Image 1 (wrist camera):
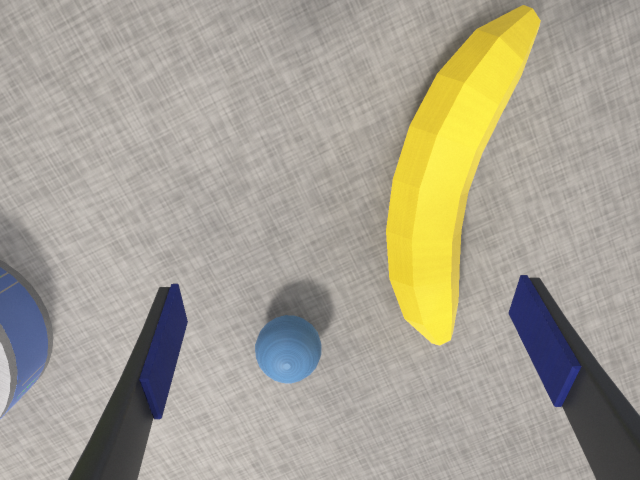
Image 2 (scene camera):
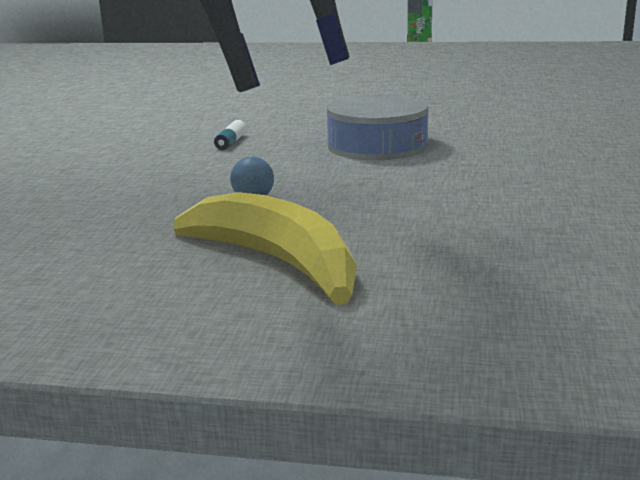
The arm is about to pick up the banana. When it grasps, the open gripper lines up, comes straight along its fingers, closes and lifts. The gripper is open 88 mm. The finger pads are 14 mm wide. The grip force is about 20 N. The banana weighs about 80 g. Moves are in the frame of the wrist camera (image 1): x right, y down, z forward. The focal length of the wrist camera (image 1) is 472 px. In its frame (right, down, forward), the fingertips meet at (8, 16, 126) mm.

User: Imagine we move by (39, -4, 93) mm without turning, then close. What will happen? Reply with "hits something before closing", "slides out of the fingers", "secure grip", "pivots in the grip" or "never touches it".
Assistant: secure grip

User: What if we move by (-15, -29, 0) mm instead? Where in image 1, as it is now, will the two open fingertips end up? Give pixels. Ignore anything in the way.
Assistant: (125, 192) and (455, 185)

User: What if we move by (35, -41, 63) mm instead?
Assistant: (317, 179) and (536, 174)

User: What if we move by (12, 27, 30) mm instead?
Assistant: (246, 373) and (512, 365)

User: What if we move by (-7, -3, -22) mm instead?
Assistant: (124, 304) and (523, 293)

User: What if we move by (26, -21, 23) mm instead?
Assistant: (289, 225) and (566, 219)

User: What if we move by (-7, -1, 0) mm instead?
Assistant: (158, 298) and (488, 290)

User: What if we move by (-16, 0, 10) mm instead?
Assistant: (138, 297) and (443, 289)

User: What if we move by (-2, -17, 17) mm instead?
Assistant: (194, 238) and (484, 231)
